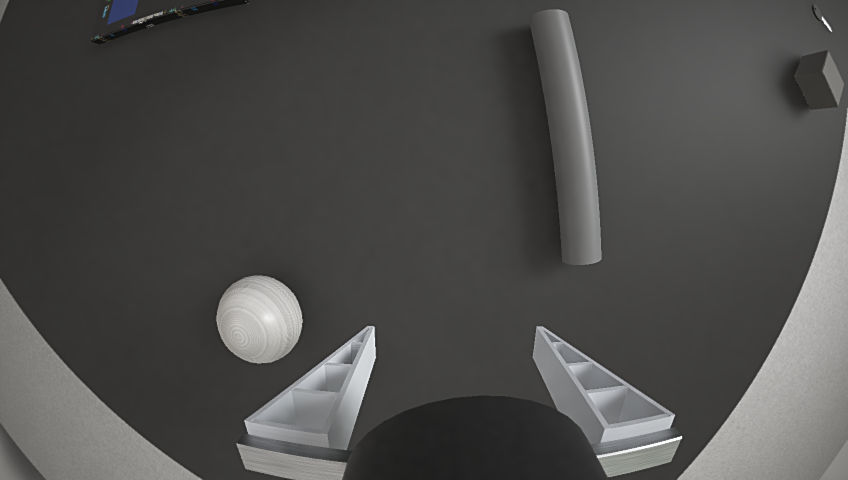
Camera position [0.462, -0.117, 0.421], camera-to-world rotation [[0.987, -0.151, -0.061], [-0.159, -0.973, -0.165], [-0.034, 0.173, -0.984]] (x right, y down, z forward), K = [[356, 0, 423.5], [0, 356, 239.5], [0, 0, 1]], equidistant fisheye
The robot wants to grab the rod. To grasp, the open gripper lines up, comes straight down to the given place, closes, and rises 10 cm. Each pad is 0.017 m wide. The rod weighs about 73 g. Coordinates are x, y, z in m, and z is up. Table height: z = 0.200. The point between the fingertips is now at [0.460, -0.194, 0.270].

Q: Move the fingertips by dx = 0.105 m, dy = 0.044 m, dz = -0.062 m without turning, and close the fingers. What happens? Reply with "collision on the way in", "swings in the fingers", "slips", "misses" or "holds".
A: holds

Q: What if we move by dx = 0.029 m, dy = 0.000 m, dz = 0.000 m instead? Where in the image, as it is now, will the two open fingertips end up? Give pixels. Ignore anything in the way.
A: [436, 334] and [590, 330]

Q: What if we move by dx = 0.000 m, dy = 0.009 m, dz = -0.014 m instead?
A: [375, 312] and [526, 313]

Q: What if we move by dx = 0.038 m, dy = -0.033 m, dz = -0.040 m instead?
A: [458, 353] and [577, 349]

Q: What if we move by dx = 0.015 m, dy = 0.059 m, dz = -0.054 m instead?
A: [397, 203] and [527, 205]

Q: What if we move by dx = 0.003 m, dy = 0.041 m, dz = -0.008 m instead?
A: [366, 253] and [529, 254]

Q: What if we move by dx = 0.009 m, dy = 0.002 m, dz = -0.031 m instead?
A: [399, 312] and [535, 312]

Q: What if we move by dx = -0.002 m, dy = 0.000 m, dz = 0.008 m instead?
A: [367, 349] and [533, 350]
